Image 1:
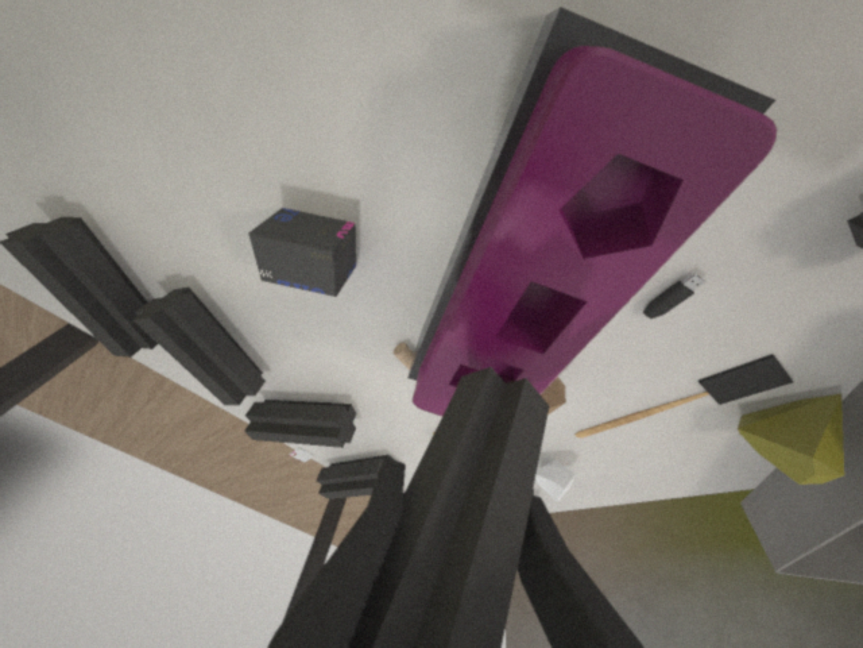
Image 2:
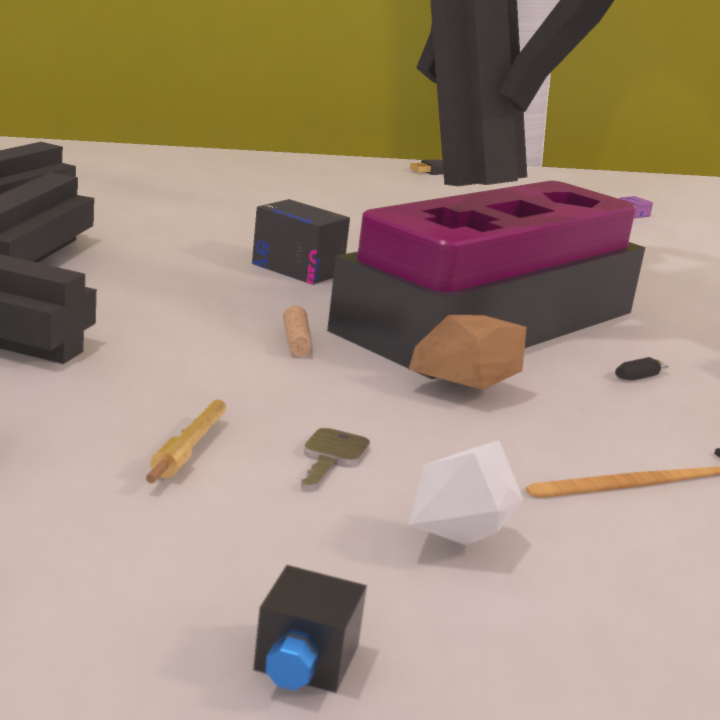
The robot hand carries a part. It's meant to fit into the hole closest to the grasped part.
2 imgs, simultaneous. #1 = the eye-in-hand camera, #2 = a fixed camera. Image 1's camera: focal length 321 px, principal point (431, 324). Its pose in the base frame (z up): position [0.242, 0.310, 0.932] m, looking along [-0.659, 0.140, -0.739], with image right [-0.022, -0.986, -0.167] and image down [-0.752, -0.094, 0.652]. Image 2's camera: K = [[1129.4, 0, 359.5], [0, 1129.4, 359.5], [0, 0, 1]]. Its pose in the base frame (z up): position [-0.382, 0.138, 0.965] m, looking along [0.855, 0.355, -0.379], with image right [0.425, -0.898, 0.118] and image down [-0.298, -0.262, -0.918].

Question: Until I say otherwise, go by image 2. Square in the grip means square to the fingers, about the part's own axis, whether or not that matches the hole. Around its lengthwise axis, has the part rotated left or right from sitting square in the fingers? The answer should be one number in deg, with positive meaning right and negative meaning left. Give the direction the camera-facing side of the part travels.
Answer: -27

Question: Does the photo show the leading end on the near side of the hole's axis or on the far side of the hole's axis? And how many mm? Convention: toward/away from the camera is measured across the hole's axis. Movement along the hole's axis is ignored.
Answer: Far side, 10.7 mm

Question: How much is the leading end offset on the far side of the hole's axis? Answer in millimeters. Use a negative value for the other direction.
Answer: 10.7

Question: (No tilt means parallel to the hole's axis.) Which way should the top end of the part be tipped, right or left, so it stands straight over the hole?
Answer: It should be tipped right.

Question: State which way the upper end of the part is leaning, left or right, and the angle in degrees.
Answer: Left, 13 degrees

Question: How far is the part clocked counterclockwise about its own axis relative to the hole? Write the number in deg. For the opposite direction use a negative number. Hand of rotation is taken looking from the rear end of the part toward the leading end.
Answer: -28

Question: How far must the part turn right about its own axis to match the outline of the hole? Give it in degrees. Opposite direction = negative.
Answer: 28

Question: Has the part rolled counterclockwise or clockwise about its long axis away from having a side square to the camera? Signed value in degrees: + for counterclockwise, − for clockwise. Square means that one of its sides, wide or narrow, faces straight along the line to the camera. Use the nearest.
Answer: 25

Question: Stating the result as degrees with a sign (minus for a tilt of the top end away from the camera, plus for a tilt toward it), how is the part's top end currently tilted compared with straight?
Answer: -7°

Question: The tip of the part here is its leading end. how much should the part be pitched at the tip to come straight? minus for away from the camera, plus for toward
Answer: -7°
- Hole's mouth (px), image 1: (489, 386)
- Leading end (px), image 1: (501, 401)
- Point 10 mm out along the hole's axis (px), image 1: (488, 403)
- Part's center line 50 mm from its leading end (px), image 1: (460, 519)
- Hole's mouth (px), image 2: (462, 219)
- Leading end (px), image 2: (485, 181)
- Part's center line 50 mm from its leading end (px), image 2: (478, 72)
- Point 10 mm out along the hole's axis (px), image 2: (465, 198)
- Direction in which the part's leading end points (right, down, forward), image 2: [0.09, 0.97, 0.24]
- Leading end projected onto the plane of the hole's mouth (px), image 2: (480, 216)
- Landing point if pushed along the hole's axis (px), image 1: (501, 370)

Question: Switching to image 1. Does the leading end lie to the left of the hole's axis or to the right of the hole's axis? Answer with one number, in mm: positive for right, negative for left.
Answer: 5.5
